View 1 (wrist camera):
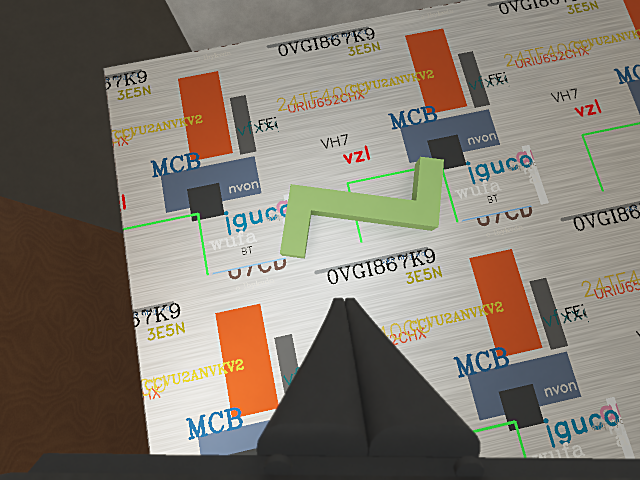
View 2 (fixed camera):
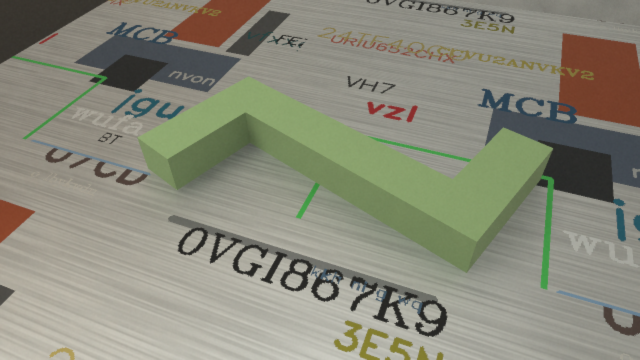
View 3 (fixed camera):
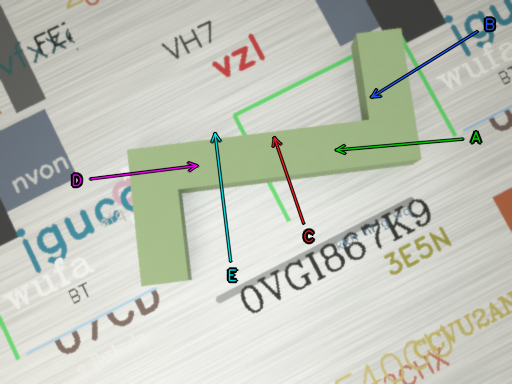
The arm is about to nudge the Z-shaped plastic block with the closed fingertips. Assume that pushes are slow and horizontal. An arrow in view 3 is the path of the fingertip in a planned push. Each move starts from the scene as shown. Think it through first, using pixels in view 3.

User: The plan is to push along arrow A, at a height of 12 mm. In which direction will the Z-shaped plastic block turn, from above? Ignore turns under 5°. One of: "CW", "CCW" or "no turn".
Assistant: Center of mass: (273, 157)
Path: (462, 139) to (336, 150)
The line of the push goes through the center of mass.
That leaves almost no lever to turn it.
Answer: no turn

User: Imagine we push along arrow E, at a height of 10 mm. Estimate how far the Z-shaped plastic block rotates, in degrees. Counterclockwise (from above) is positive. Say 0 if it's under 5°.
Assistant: Center of mass: (273, 157)
Path: (230, 261) to (215, 133)
Looking along the push, its line passes 24 mm left of the center of mass.
Pushing on the left turns it clockwise.
Answer: -19
